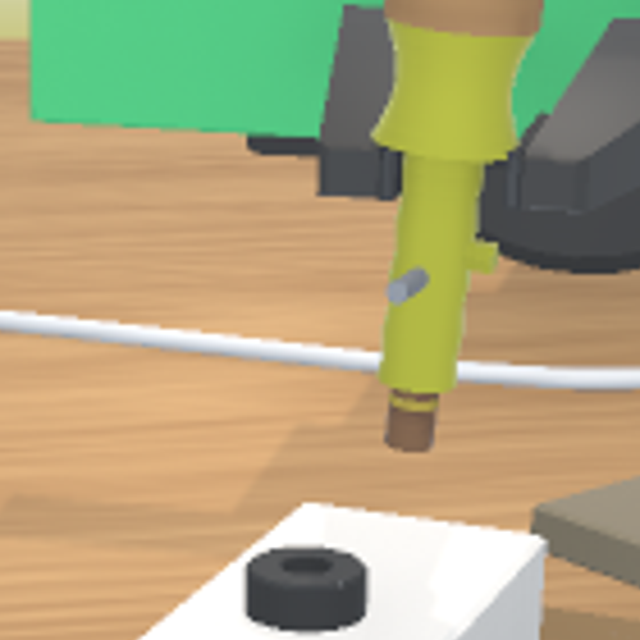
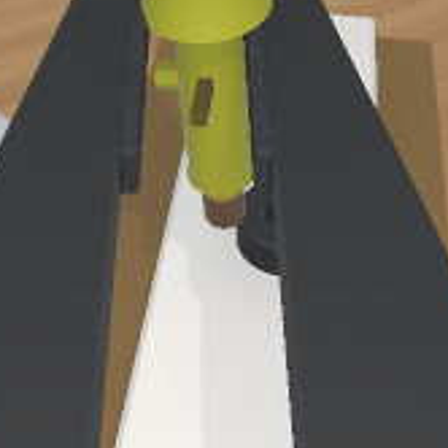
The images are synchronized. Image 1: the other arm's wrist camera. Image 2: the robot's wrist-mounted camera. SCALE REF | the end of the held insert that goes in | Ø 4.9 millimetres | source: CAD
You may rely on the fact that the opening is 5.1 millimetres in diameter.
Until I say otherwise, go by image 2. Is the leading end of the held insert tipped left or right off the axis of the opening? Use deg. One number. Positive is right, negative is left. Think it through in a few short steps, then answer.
Leading end at (224, 213)
20 mm back along its center line: (212, 74)
If it were straight, that would be at (227, 74)
The difference has a component of 14.6 px left
At about 9.23 px/mm, that's 14.6 / 9.23 = 1.6 mm
Its tail end leans asin(1.6 / 20) = 5° that way, so its leading end points right
Final answer: 5

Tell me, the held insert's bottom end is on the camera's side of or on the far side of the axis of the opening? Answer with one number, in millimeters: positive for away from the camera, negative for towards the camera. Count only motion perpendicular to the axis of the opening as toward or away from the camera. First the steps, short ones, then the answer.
Image 2: leading end at (224, 213), opening at (283, 211)
Image 1: leading end at (408, 445), opening at (306, 565)
Let g be the gap along the axis, d the offset away from image 2's camera, and s the offset to the right in image 2
s ≈ -7.1 mm
In image 2 it looks -0.8 mm out along the axis: 0.7 g + 0.71 d + 0.03 s = -0.8
In image 1 it looks 12.0 mm out along the axis: 0.94 g - 0.33 d + 0.09 s = 12.0
Solving: g = 9.8 mm, d = -10.5 mm
Final answer: -10.5
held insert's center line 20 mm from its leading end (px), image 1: (433, 243)
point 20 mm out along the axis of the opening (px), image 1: (311, 364)
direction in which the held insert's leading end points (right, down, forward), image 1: [-0.09, 0.89, 0.45]
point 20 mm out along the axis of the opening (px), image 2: (289, 86)
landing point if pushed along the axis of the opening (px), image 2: (224, 274)
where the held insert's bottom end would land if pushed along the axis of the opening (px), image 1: (404, 539)

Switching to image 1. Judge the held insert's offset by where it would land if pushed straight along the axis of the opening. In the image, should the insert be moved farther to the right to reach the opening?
No

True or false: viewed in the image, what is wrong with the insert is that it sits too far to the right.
True
